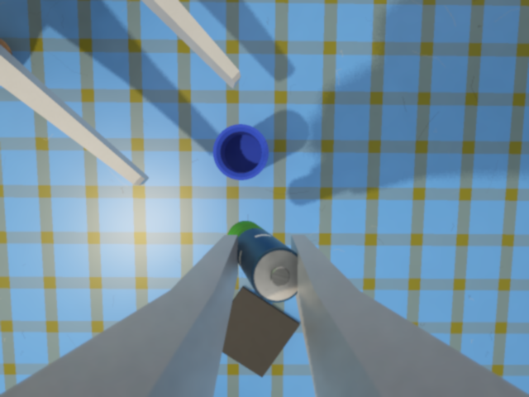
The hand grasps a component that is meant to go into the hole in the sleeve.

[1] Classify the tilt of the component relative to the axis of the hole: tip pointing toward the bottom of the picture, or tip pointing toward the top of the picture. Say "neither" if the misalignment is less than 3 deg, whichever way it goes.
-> neither
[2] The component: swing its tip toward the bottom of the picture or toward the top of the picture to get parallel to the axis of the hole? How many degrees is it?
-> up, 1 deg
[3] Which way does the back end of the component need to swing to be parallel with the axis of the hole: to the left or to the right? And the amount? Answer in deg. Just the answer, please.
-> left, 12 deg
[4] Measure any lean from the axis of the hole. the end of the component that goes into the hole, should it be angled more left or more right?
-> right
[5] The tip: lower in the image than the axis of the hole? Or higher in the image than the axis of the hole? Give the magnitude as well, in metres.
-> lower, 0.0334 m
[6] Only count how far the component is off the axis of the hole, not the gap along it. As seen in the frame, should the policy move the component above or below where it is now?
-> Above
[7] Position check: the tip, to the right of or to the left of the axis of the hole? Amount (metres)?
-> right, 0.0020 m
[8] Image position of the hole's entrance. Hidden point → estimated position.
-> [240, 152]
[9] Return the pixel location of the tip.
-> [245, 238]
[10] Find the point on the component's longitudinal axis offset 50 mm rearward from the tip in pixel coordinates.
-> [279, 275]
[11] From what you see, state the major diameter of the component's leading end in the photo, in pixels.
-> 37 px
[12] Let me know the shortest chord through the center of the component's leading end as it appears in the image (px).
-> 35 px
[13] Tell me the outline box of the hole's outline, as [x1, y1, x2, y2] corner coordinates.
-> [219, 131, 261, 173]
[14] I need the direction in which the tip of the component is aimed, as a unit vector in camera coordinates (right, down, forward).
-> [-0.22, -0.08, 0.97]
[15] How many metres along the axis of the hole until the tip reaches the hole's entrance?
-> Hard to tell when looking along the axis: roughly 0.0070 to 0.0230 m. A side view would settle it.
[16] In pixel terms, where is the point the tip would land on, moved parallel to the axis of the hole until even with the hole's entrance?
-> [246, 233]
